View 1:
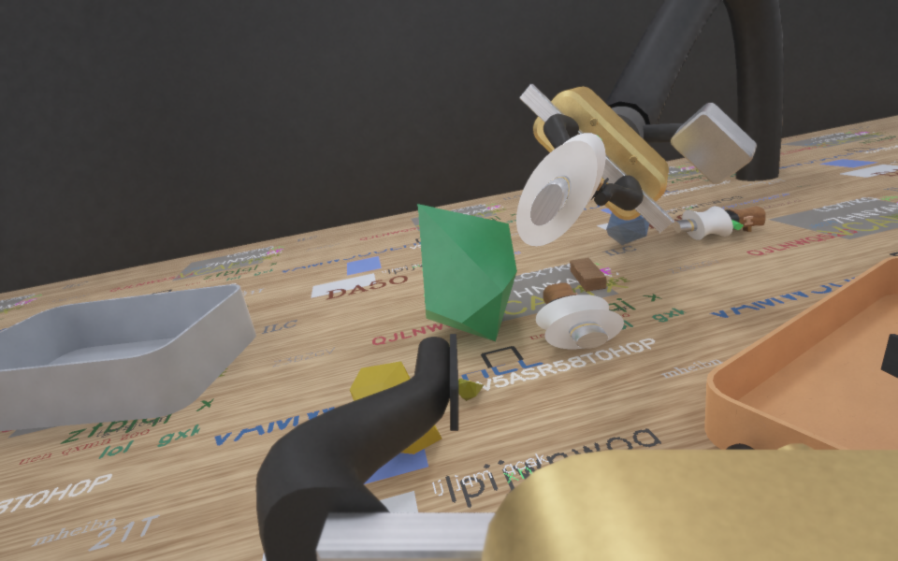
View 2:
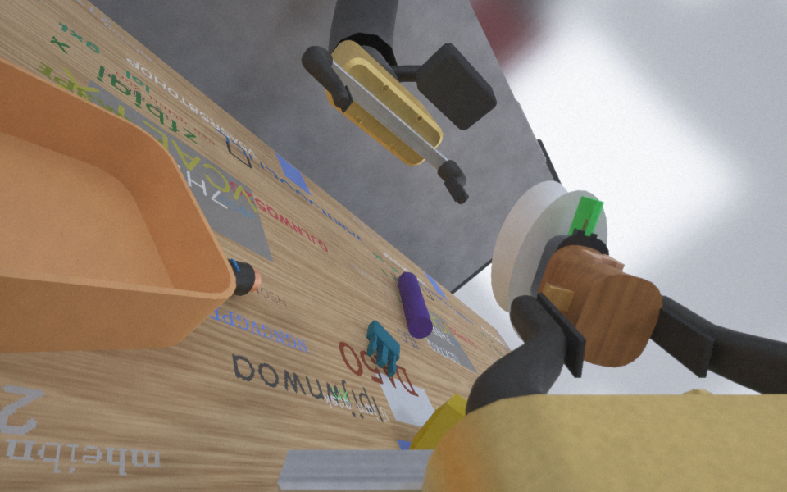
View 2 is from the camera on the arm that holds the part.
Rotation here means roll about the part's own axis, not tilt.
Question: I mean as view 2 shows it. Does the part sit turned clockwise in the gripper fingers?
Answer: yes
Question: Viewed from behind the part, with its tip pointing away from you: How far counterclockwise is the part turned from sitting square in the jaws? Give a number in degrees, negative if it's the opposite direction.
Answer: -14
